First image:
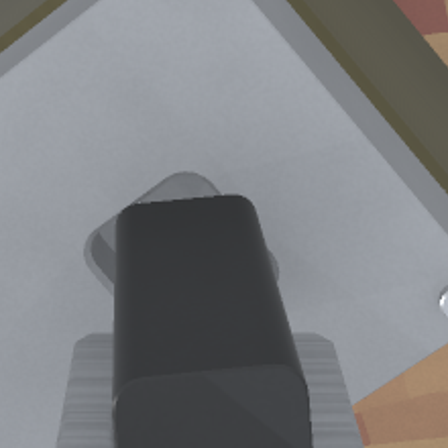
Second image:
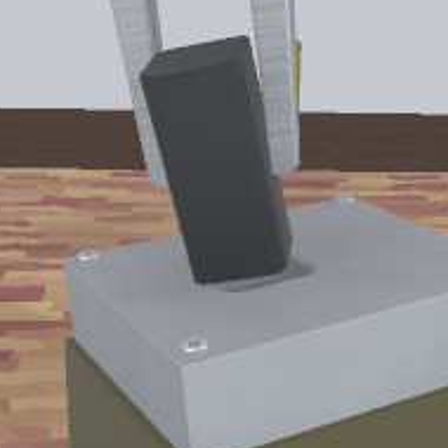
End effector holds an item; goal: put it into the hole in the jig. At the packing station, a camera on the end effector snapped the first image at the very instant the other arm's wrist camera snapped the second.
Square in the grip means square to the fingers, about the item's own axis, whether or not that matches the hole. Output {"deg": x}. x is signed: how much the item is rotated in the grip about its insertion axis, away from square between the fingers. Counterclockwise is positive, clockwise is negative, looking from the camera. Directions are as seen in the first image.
{"deg": 5.1}

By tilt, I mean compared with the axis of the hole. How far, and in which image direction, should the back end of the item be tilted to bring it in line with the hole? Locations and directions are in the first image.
6.4° to the left

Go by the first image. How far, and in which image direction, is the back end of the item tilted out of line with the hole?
6.4° to the right

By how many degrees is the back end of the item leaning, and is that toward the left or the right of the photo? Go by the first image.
6.4°, toward the right.

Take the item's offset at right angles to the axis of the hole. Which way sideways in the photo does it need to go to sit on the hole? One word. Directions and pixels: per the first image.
left

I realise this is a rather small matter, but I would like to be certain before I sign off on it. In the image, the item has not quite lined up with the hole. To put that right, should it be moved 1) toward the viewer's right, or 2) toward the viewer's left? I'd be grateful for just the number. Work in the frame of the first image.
2

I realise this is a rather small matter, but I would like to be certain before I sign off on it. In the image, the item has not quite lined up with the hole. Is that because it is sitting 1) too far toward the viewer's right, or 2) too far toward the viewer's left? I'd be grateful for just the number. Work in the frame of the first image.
1

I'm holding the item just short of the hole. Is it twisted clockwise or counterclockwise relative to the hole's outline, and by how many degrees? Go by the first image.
Clockwise, 34.5 degrees.

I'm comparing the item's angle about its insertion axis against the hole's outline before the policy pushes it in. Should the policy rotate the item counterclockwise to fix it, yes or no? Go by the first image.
Yes.

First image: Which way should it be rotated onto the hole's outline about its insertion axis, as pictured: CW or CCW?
CCW

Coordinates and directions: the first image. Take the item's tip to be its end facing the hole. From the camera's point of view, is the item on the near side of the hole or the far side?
The near side.

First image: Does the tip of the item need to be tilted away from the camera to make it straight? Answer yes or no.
no

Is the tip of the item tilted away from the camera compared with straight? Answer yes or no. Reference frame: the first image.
yes

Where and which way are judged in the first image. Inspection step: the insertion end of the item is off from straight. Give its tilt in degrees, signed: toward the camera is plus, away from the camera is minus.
-6.1°
